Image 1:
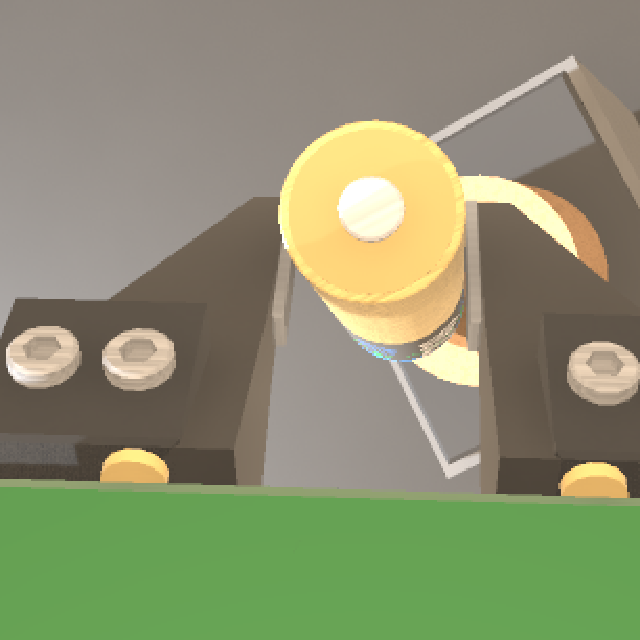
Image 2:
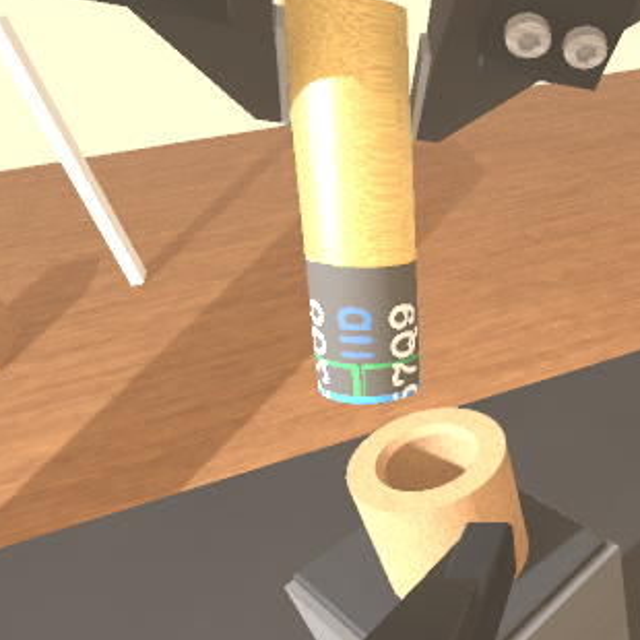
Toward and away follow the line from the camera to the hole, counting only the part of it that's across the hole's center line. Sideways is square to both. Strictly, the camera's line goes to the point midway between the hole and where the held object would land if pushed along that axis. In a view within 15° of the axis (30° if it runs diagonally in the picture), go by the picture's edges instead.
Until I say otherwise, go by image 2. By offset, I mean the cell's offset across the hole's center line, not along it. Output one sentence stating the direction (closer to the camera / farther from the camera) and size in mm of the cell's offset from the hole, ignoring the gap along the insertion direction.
The cell is 2 mm closer to the camera.
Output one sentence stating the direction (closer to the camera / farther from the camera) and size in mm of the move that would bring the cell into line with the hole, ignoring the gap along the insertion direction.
Move it 2 mm farther from the camera.
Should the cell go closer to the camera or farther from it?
Farther
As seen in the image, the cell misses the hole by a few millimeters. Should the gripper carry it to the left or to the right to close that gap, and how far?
To the right, 6 mm
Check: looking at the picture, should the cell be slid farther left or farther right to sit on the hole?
Farther right
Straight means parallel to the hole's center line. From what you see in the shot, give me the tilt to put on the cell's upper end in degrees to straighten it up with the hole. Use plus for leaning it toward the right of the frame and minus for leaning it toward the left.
-14°
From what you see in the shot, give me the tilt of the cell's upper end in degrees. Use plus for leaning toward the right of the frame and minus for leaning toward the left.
14°
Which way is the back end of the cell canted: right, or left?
It's canted right.
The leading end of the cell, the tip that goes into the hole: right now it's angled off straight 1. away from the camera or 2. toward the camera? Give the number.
2
